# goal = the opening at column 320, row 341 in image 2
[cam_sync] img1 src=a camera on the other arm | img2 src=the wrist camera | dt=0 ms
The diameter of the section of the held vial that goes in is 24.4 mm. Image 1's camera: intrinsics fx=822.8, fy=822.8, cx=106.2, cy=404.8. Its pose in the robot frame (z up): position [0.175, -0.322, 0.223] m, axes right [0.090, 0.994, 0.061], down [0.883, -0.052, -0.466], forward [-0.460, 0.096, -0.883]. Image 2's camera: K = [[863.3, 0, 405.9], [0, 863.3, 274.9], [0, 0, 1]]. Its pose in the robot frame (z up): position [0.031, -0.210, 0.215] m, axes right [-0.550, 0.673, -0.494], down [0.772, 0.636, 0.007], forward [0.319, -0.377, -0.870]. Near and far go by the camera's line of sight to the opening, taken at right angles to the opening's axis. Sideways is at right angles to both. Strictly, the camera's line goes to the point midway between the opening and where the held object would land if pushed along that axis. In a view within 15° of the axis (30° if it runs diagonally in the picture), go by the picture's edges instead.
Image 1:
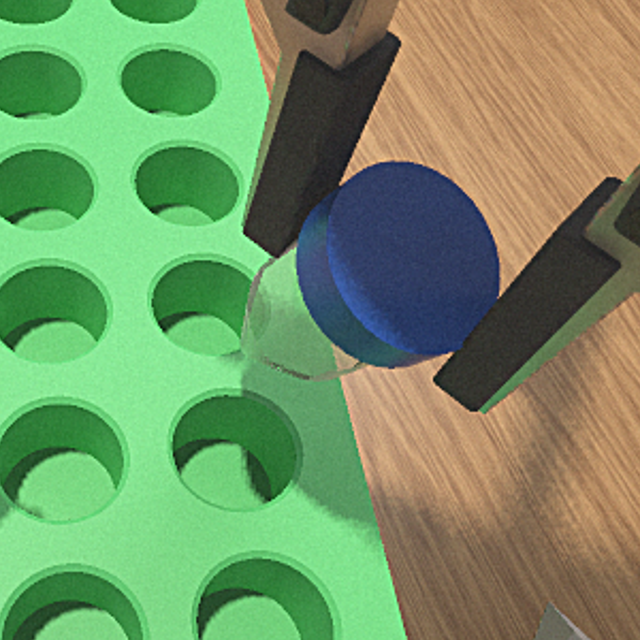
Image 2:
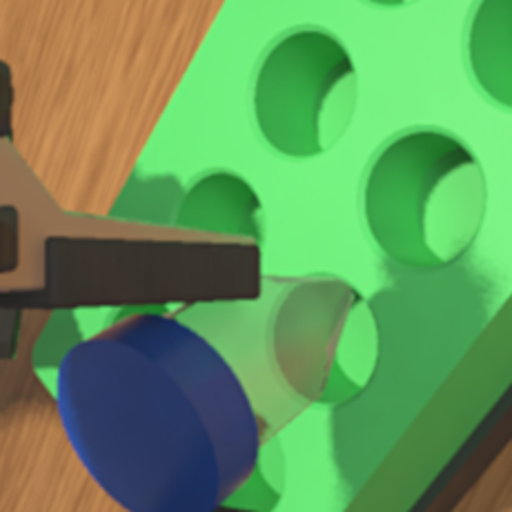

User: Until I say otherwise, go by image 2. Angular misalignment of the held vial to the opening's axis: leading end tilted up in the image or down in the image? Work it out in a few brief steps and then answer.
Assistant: Leading end at (339, 292)
50 mm back along its center line: (139, 433)
If it were straight, that would be at (126, 301)
The difference has a component of 133.6 px down in the image
At about 7.48 px/mm, that's 133.6 / 7.48 = 17.9 mm
Its back end leans asin(17.9 / 50) = 21° that way, so its leading end points up in the image
Answer: Up
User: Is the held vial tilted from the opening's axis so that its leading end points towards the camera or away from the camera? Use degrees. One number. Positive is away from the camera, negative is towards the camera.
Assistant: -4
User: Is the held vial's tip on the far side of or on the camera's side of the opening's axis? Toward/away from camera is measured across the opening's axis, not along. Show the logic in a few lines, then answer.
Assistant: Image 2: leading end at (339, 292), opening at (320, 341)
Image 1: leading end at (253, 345), opening at (235, 447)
Let g be the gap along the axis, d the offset away from image 2's camera, and s the offset downward in image 2
s ≈ -9.0 mm
In image 2 it looks -4.5 mm out along the axis: 0.58 g + 0.81 d + 0.04 s = -4.5
In image 1 it looks 20.2 mm out along the axis: 0.47 g - 0.86 d - 0.2 s = 20.2
Solving: g = 12.9 mm, d = -14.3 mm
Answer: Camera's side
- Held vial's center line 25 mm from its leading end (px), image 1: (319, 308)
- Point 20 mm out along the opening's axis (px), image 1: (257, 402)
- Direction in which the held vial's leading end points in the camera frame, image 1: [-0.29, 0.18, 0.94]
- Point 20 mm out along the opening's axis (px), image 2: (256, 349)
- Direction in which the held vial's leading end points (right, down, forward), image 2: [0.48, -0.37, 0.79]
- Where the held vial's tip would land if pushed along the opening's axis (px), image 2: (376, 291)
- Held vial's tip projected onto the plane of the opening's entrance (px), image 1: (240, 377)
